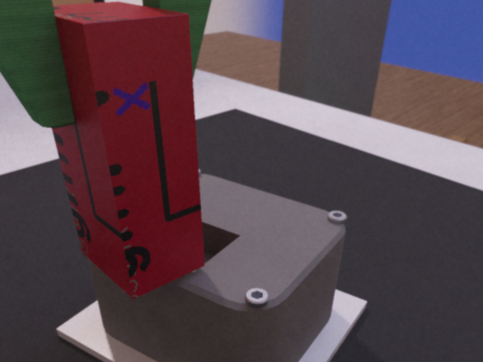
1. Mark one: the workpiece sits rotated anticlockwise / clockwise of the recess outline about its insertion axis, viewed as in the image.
clockwise
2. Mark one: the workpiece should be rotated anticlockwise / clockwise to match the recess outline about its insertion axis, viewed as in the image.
anticlockwise
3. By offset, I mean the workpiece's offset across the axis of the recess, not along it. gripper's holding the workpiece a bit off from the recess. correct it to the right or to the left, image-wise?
to the right
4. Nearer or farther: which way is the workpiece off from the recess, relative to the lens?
Nearer
